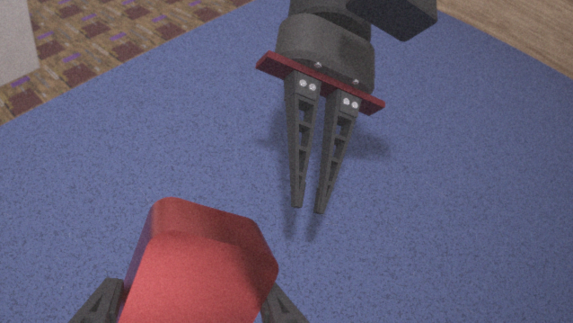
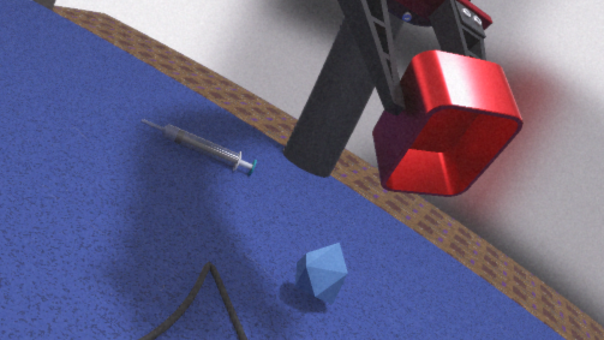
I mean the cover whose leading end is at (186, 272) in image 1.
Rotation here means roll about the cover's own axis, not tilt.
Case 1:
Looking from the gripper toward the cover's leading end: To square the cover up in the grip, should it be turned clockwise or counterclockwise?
Counterclockwise

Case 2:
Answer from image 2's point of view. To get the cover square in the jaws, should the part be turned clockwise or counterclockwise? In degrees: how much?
19° clockwise
